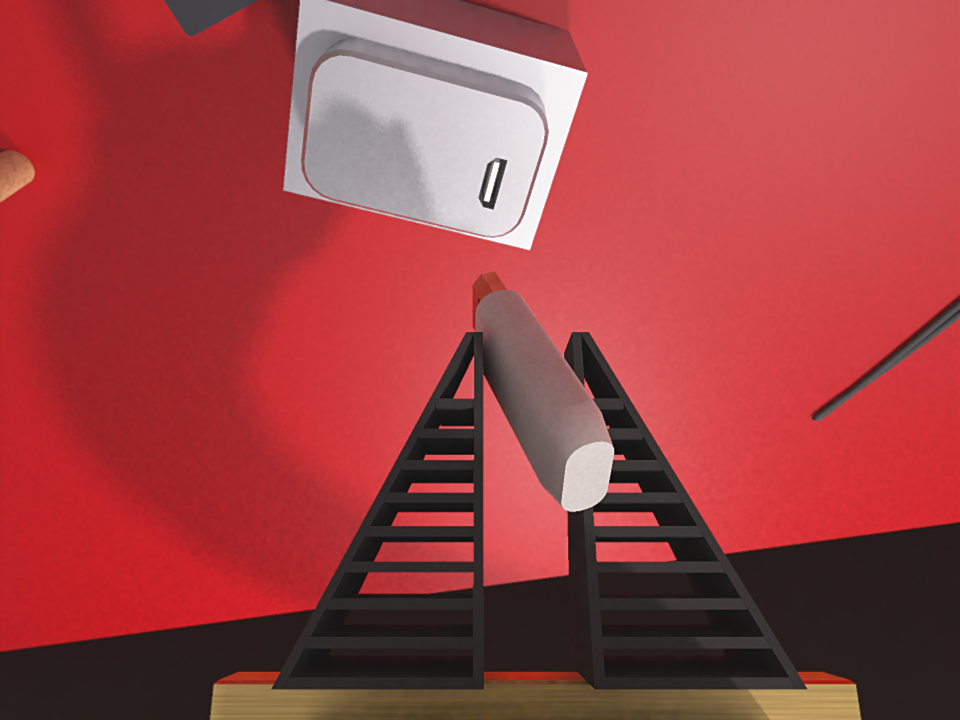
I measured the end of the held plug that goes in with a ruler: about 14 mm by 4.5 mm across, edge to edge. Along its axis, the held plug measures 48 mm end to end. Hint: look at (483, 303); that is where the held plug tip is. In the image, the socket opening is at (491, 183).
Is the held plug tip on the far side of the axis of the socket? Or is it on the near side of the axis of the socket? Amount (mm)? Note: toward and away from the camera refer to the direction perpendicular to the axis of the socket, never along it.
0.3 mm to the near side
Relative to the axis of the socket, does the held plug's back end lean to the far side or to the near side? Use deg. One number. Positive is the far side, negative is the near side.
2
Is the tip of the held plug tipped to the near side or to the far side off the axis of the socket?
near side
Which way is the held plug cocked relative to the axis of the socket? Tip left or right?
left
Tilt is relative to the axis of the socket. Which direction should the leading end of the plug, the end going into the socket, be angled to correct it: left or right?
right
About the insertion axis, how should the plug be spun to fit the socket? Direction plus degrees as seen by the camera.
CW 14°
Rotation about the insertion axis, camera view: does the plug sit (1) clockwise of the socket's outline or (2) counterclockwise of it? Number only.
2
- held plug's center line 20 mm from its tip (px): (519, 364)
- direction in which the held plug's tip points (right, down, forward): [-0.31, -0.59, 0.75]
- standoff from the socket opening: 63.9 mm
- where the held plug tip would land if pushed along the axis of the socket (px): (487, 182)
